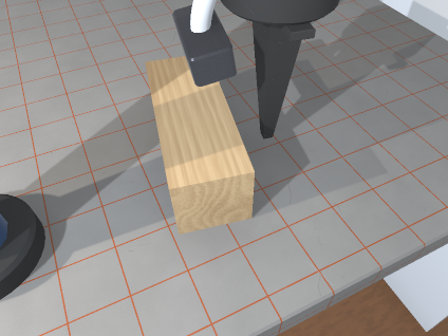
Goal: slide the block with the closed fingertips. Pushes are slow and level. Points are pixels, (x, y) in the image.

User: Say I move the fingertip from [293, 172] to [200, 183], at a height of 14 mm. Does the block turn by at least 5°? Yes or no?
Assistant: Yes

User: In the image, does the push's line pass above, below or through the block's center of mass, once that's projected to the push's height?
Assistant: Below it
